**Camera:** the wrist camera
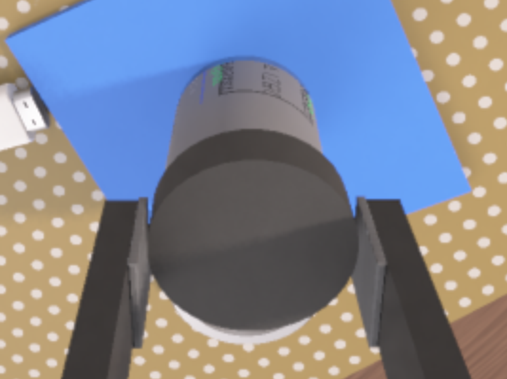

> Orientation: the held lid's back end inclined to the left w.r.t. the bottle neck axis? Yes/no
no
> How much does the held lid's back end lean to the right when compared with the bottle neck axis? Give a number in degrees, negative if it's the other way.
2.2
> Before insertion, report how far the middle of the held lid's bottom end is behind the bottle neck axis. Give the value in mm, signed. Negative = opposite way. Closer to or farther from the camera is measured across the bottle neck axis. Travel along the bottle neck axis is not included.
-23.3
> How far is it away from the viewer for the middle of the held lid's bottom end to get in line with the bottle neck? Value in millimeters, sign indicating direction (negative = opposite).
23.3
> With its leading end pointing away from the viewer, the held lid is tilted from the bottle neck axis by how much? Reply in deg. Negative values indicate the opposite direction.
0.1
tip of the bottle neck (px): (245, 286)
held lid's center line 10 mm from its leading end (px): (252, 243)
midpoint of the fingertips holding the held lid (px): (251, 234)
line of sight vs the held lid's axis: 38.2°
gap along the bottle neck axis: 2.4 mm
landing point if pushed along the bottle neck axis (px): (250, 206)
